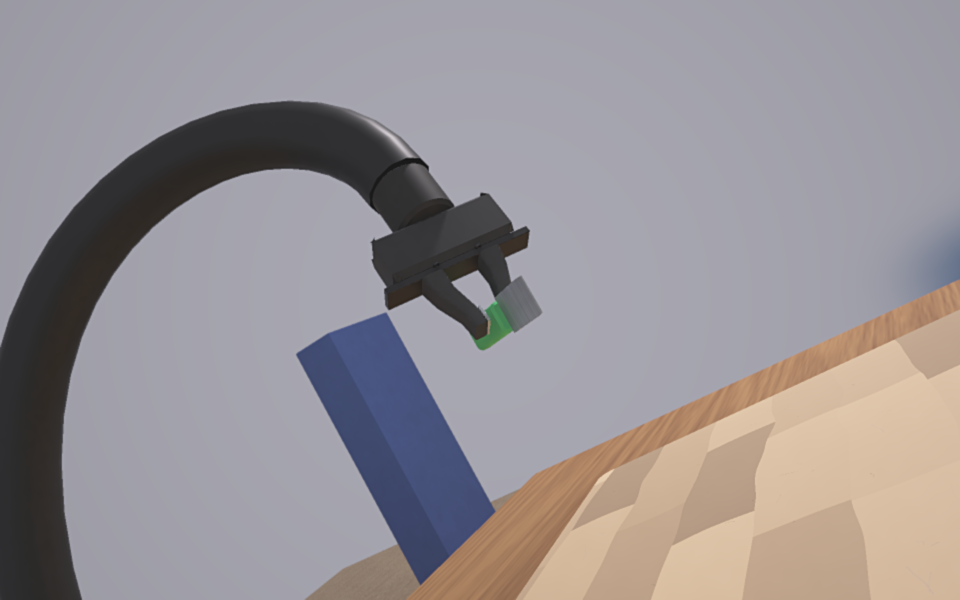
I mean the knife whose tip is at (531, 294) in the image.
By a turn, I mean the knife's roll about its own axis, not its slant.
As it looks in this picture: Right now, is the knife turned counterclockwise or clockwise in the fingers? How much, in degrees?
3° counterclockwise

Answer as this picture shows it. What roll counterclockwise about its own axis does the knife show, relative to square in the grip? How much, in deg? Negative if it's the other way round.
3
